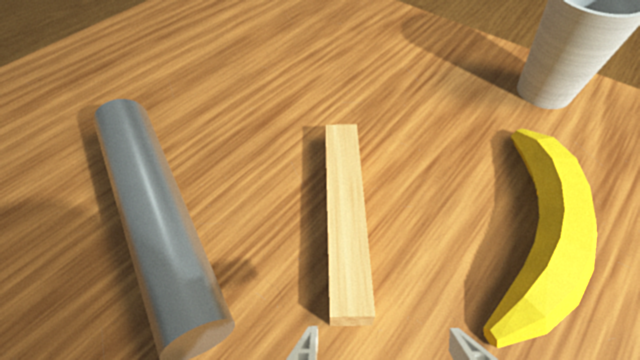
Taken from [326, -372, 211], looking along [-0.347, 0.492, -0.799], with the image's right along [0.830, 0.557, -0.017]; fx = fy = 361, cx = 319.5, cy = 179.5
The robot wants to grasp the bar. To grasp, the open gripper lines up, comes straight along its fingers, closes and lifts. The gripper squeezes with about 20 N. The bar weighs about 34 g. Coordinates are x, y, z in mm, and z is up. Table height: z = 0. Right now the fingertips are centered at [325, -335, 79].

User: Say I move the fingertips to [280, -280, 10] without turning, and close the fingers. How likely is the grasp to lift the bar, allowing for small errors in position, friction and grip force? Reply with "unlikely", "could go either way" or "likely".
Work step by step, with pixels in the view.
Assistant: Open fingertips: [311, 243] and [384, 244]
Their height above the table: 10 mm
Way in: clear.
The fingers overlap it by 14 mm from their tips.
Width at the pads: 23 mm
Once gripped, the pads press on it head-on.
Weight: about 34 g
Center of mass: [345, 210]
The pads can hold that.
Answer: likely

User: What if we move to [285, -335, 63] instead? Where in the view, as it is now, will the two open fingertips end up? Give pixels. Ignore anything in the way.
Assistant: [239, 291] and [347, 292]

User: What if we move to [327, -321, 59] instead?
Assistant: [342, 321] and [454, 323]

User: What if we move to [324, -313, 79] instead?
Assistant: [350, 283] and [471, 284]
